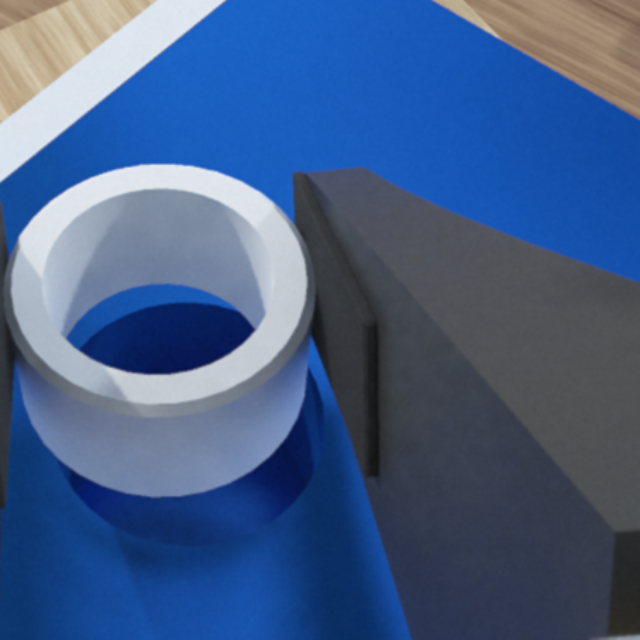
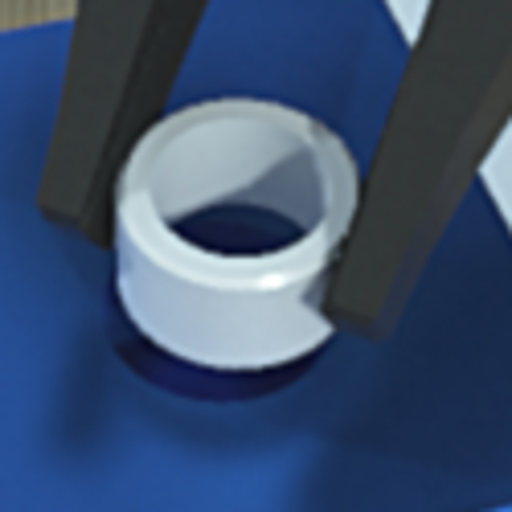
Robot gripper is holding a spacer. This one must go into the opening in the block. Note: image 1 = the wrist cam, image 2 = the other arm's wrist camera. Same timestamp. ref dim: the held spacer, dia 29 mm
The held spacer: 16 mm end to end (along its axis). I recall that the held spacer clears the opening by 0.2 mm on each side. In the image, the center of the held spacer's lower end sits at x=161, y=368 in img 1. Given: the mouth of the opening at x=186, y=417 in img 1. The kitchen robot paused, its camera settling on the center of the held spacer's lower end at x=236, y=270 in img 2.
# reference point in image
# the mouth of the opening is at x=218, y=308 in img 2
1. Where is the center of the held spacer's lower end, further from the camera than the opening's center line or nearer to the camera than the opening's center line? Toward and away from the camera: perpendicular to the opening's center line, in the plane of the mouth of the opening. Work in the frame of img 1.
Further
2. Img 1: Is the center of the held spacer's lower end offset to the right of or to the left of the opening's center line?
Left
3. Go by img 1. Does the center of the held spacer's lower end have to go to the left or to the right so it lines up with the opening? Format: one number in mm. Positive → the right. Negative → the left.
2
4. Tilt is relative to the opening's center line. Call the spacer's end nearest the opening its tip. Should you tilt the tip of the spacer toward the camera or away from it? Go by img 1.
away
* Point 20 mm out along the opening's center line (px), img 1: x=184, y=320
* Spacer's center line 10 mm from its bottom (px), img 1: x=159, y=313
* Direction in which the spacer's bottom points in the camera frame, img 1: [0.10, 0.59, 0.80]
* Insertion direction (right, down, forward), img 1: [0.10, 0.55, 0.83]
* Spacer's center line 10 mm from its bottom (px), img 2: x=239, y=218
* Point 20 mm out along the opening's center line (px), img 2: x=226, y=201
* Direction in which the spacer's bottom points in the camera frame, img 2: [-0.05, 0.68, 0.74]
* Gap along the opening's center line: 10 mm
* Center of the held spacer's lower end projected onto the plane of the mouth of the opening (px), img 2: x=233, y=320
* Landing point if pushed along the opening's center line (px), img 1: x=163, y=411
